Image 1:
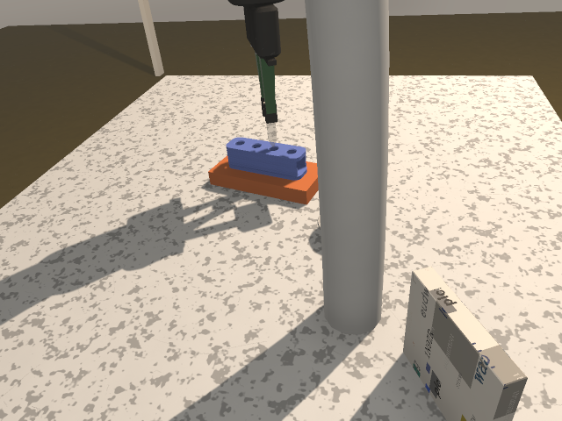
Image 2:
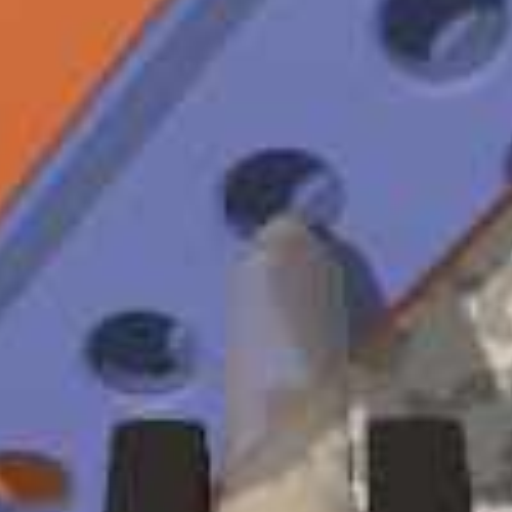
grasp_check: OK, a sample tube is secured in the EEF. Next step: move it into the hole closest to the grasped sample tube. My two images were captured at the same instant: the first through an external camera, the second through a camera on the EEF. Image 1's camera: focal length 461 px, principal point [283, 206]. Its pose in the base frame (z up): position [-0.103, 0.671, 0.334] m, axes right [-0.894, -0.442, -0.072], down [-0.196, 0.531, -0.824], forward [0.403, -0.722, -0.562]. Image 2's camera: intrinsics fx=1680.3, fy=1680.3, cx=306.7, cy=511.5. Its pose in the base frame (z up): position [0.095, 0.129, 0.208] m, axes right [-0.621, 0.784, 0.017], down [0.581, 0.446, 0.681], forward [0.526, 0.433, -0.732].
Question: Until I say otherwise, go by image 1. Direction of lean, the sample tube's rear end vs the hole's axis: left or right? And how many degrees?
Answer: 0°

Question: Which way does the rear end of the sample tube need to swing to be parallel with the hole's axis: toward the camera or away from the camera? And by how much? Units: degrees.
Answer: 0°

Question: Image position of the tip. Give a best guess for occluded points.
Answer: [273, 146]

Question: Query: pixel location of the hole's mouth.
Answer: [273, 148]

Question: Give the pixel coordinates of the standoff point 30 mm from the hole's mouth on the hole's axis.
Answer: [271, 127]

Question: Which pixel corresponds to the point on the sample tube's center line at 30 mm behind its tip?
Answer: [271, 125]

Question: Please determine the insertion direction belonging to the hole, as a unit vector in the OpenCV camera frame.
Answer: [0.07, 0.82, 0.56]

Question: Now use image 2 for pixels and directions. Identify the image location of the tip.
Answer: [285, 223]

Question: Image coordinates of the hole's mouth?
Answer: [282, 208]

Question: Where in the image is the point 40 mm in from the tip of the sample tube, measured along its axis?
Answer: [288, 473]

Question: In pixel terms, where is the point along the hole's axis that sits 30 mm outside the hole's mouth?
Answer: [284, 382]

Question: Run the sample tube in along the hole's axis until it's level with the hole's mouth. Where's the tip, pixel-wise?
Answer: [284, 208]

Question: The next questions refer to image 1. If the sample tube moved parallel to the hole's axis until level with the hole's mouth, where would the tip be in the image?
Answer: [273, 148]
